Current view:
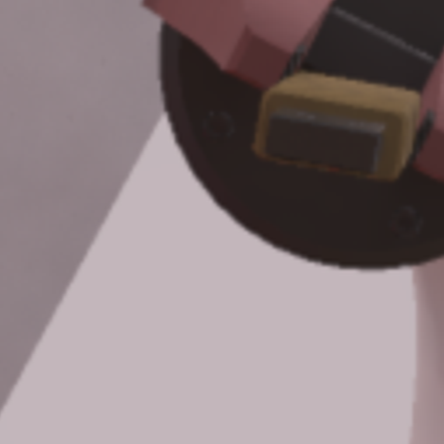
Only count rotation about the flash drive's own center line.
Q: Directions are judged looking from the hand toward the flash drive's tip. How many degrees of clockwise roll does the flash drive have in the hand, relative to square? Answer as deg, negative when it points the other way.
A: +17.2
